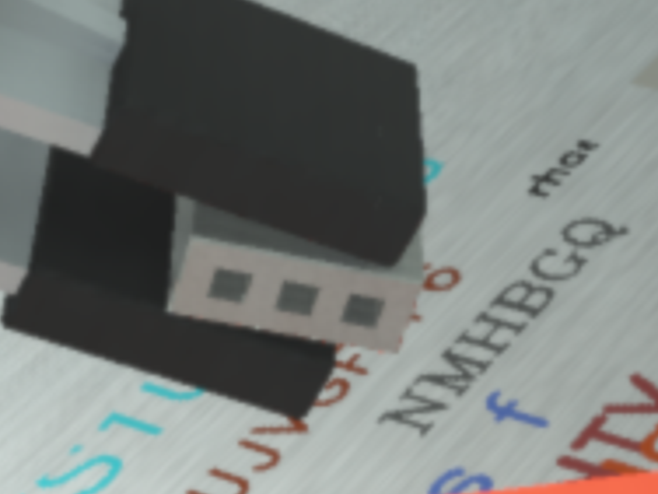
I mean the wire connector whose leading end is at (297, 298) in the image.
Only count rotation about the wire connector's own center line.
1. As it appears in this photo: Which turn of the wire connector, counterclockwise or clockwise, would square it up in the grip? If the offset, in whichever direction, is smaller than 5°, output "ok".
clockwise
